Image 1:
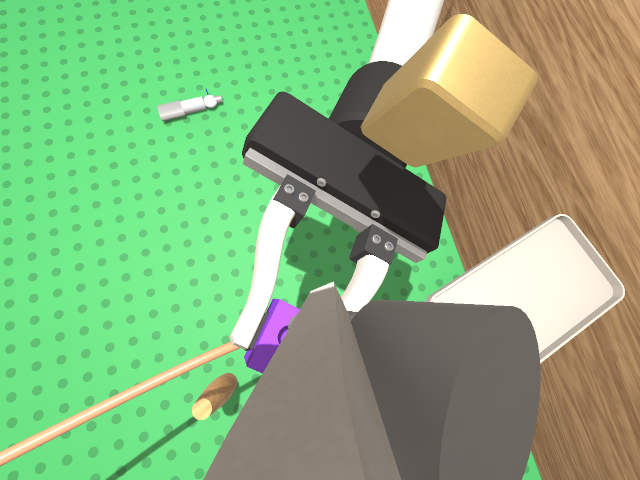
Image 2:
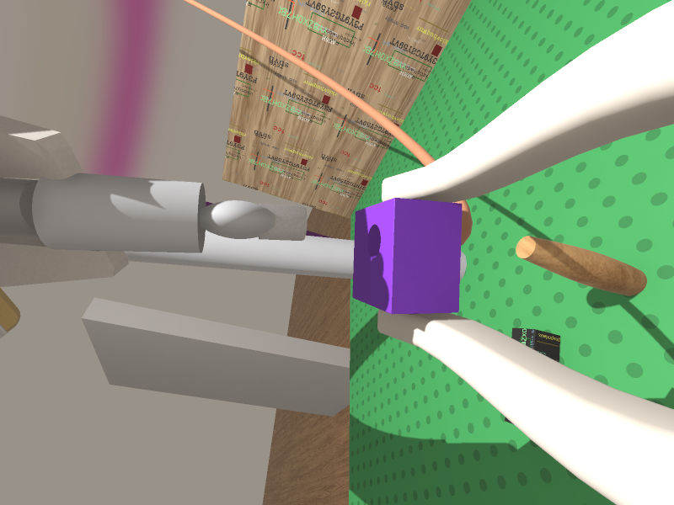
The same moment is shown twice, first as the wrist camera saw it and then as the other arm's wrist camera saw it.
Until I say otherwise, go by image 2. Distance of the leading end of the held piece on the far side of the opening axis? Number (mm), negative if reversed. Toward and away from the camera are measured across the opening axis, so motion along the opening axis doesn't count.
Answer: -5.0
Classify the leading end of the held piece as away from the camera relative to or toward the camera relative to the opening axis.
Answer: toward
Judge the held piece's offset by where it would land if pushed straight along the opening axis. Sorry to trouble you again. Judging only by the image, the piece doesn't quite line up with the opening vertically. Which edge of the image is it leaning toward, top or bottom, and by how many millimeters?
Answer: Top, 3.4 mm
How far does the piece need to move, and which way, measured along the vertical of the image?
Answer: 3.4 mm toward the bottom
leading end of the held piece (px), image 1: (299, 326)
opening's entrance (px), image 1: (289, 336)
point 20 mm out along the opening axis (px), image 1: (301, 345)
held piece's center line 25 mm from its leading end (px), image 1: (323, 337)
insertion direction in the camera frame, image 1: [-0.30, 0.17, 0.94]
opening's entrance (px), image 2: (373, 241)
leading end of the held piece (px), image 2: (303, 223)
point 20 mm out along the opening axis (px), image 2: (297, 237)
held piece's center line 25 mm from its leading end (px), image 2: (184, 217)
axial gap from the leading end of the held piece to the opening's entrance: 19.5 mm
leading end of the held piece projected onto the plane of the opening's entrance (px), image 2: (382, 228)
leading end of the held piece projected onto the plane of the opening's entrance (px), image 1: (287, 321)
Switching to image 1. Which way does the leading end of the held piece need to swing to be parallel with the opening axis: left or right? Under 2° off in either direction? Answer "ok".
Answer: ok
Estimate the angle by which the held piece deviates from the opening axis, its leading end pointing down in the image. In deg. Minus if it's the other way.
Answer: 0
